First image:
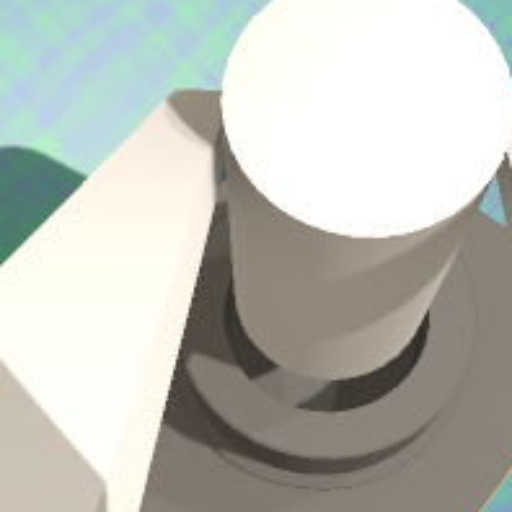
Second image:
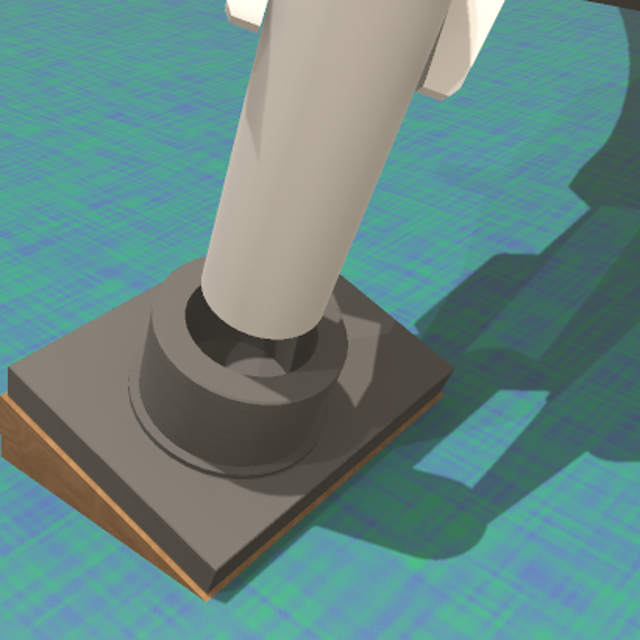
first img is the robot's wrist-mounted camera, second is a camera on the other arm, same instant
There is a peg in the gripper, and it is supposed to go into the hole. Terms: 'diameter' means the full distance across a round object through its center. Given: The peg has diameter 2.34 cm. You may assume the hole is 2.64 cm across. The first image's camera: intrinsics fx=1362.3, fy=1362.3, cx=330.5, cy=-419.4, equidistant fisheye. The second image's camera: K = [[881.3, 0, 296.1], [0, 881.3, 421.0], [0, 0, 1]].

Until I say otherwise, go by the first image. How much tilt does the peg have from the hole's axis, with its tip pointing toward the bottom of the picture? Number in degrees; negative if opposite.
0

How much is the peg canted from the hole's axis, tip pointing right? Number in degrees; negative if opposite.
0

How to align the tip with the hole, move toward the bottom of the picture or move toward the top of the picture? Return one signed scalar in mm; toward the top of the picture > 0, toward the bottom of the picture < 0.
-1.1

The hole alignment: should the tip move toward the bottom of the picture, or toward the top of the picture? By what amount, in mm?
1.1 mm down
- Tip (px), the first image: [330, 289]
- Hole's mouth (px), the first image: [326, 314]
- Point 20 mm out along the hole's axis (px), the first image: [334, 278]
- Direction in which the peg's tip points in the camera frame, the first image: [-0.05, 0.69, 0.73]
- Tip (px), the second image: [263, 291]
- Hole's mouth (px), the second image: [252, 323]
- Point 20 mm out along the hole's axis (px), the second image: [277, 247]
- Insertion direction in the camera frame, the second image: [-0.26, 0.58, 0.77]
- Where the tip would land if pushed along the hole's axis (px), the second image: [252, 327]
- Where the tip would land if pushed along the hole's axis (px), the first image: [327, 307]
